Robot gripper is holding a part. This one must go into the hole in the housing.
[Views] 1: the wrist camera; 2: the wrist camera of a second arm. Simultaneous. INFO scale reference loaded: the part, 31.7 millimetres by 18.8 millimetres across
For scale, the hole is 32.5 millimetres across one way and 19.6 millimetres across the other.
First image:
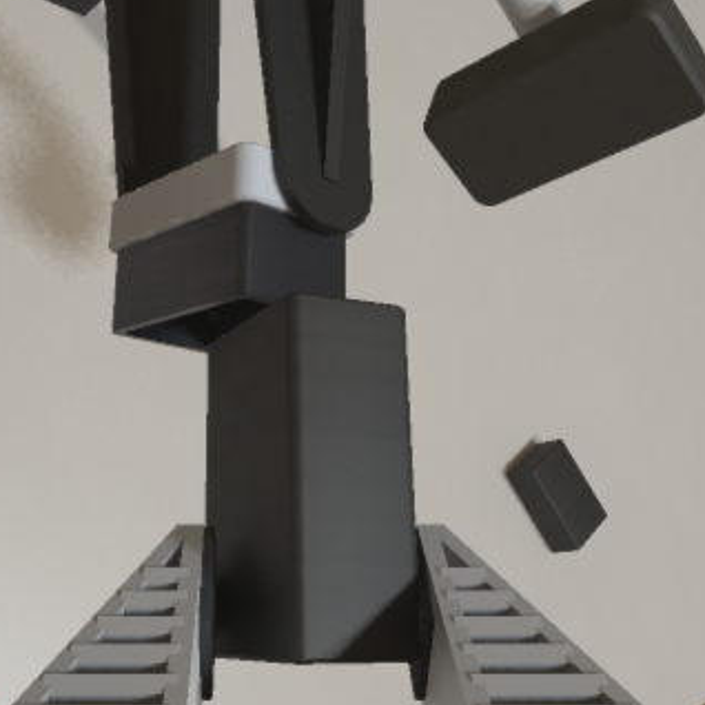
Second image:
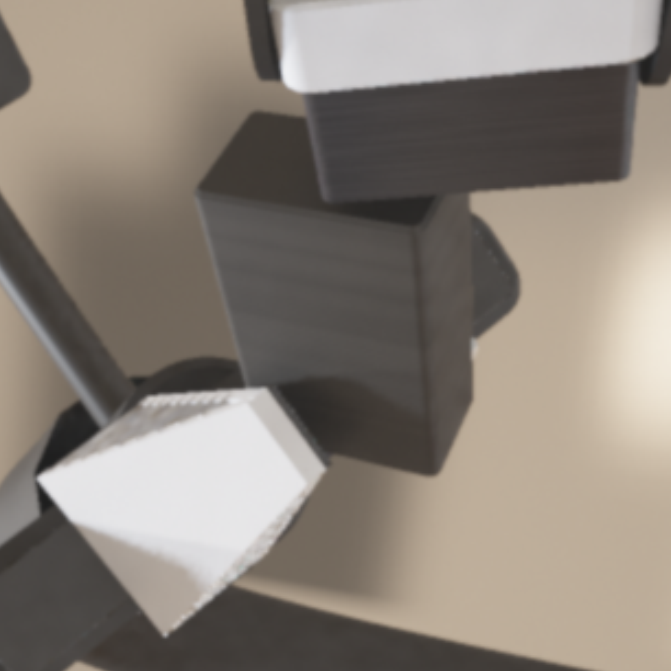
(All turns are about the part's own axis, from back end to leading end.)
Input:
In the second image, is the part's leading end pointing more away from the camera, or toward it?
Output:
toward
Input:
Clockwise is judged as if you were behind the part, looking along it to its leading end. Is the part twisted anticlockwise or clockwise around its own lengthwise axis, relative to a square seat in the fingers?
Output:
clockwise
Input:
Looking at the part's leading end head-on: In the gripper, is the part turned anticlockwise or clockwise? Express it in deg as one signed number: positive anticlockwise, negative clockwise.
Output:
24
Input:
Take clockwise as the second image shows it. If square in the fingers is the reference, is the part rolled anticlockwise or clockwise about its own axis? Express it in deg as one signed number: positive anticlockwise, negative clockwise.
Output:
24
